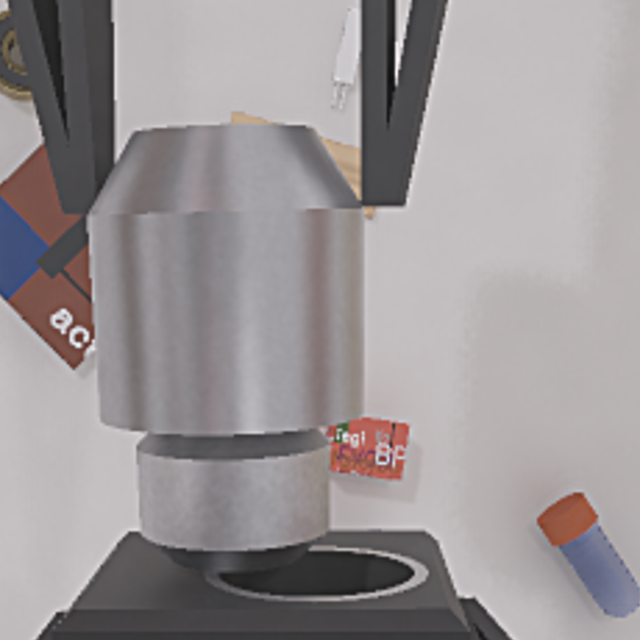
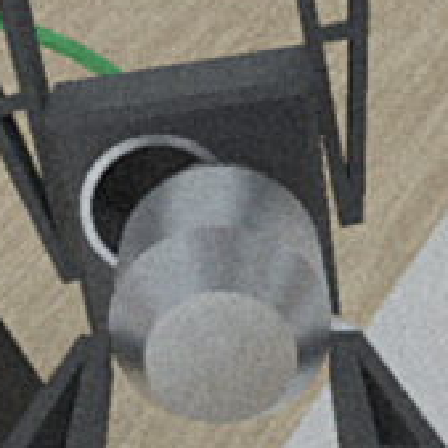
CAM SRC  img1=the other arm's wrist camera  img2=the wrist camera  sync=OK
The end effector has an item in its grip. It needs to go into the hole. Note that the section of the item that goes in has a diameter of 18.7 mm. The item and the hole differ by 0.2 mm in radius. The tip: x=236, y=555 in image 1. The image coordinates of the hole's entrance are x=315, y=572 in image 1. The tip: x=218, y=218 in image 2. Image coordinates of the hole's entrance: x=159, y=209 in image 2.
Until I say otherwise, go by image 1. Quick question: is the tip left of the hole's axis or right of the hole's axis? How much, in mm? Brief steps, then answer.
Tip at x=236, y=555, hole at x=315, y=572
Gap along the axis ≈ 1.3 mm
Pushed straight in, it lands at x=236, y=568
Its miss has a component of 79.3 px left
Scale that way ≈ 10.12 px/mm
Offset = 79.3 / 10.12 = 7.8 mm
=> 7.8 mm left

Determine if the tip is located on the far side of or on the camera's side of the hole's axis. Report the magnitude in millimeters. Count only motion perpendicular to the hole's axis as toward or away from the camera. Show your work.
Image 1: tip at x=236, y=555, hole at x=315, y=572
Image 2: tip at x=218, y=218, hole at x=159, y=209
Let g be the gap along the axis, d the offset away from image 1's camera, and s the offset to the right in image 1
s ≈ -7.8 mm
In image 1 it looks 1.8 mm out along the axis: 0.97 g + 0.24 d + 0.01 s = 1.8
In image 2 it looks 0.4 mm out along the axis: 0.4 g + 0.87 d + 0.27 s = 0.4
Solving: g = 1.4 mm, d = 2.2 mm
=> 2.2 mm to the far side

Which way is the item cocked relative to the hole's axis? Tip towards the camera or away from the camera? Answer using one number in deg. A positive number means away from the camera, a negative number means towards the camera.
1
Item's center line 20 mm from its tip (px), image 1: x=230, y=350
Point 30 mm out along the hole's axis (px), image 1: x=314, y=253
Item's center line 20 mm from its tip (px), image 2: x=219, y=281
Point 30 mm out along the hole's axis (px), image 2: x=149, y=313
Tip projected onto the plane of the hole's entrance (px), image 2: x=218, y=214
